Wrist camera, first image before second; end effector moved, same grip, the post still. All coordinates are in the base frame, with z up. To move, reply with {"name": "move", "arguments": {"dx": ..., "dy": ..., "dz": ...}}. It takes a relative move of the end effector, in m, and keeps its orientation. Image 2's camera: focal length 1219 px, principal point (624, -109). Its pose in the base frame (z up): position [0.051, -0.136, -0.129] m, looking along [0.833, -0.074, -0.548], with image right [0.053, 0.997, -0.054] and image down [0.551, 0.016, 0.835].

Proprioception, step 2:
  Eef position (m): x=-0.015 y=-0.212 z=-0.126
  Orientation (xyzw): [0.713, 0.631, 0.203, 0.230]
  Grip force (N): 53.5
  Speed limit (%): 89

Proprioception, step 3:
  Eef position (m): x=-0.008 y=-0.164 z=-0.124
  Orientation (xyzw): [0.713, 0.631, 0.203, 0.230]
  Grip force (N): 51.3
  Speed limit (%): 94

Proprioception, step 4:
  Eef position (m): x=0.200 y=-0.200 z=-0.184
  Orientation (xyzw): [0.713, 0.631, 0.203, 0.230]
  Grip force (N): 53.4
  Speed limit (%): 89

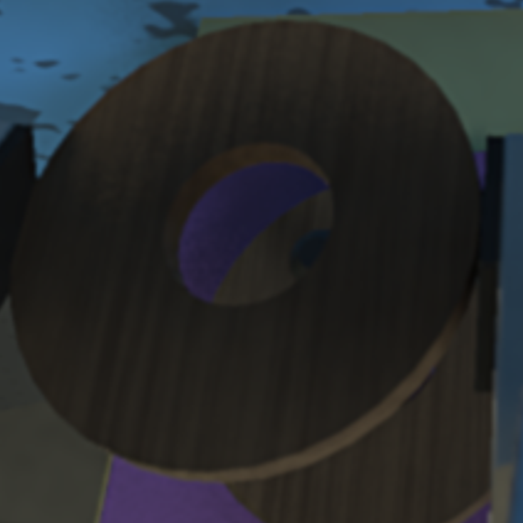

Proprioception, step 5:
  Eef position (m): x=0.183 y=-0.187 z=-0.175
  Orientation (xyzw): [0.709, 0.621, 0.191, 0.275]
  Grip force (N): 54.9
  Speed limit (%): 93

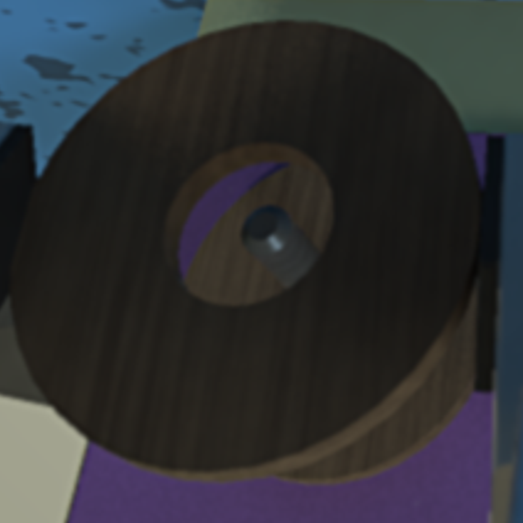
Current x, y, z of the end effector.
x=0.183 y=-0.187 z=-0.175
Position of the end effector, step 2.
x=-0.015 y=-0.212 z=-0.126
